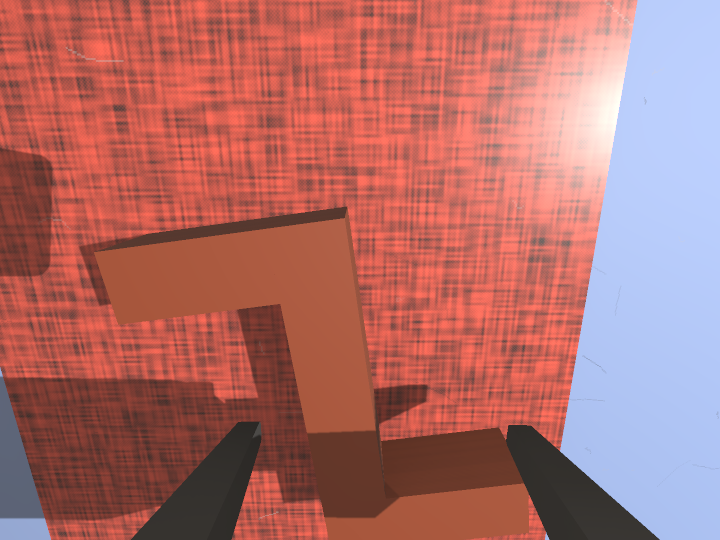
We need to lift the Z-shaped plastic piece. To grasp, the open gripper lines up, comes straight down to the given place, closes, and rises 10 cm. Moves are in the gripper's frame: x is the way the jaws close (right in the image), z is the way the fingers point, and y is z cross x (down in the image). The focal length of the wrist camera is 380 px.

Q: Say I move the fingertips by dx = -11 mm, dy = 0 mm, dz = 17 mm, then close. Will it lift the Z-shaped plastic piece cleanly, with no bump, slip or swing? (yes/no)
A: yes
